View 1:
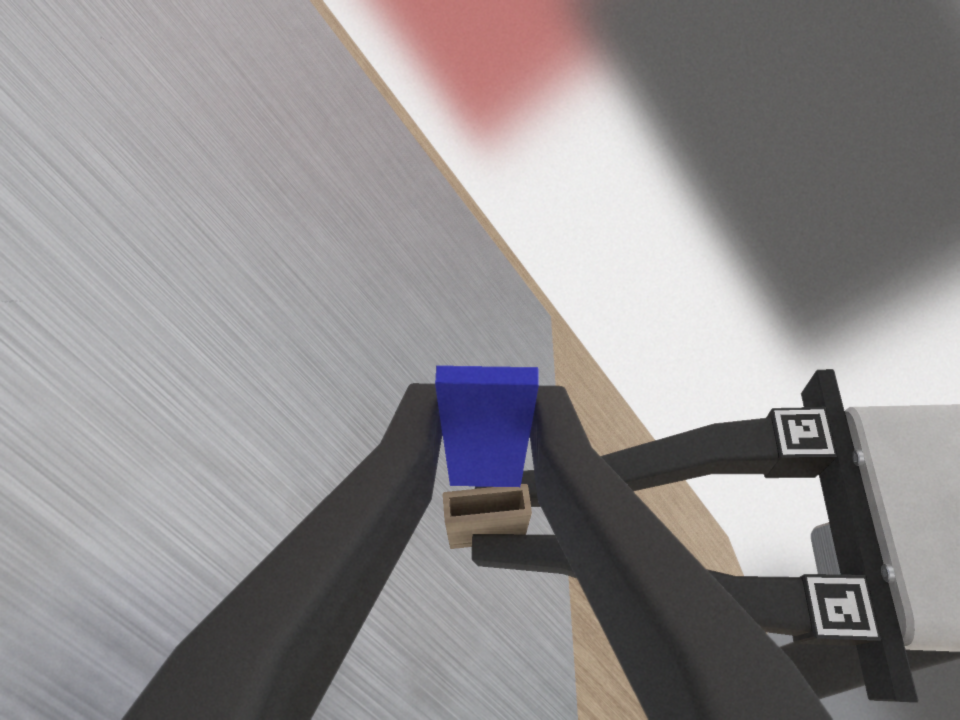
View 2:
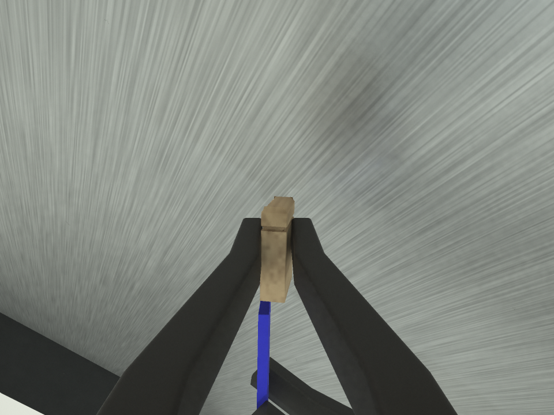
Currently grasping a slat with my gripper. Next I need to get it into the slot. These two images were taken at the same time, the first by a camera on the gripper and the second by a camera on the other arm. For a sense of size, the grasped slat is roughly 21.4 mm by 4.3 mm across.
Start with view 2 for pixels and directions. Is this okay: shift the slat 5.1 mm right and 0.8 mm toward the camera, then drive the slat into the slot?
No. Turn the slat 7° counterclockwise, as seen from its rear end. Then make that move, and slide it straight in.
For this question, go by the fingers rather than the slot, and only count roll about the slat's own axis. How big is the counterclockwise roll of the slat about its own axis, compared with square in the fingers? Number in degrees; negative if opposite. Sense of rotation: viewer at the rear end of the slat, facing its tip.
0
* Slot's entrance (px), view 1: (486, 503)
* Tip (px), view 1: (485, 480)
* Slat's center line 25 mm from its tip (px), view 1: (485, 450)
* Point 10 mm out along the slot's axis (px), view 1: (487, 493)
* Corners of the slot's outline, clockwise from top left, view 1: (449, 497), (522, 490), (525, 509), (450, 516)
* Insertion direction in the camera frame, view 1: [0.00, 0.49, 0.87]
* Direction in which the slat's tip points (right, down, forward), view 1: [0.00, 0.49, 0.87]
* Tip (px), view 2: (265, 302)
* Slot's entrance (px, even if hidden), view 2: (277, 287)
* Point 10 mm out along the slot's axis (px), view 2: (276, 308)
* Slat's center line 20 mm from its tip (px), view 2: (264, 343)
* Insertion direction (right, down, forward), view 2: [0.03, -0.98, -0.20]
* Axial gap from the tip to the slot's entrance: 7.3 mm
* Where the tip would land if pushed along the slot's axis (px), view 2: (265, 286)
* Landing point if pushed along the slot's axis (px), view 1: (485, 487)
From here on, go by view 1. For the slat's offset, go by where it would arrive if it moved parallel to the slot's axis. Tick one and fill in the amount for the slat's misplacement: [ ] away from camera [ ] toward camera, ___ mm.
Away from camera, 5.1 mm
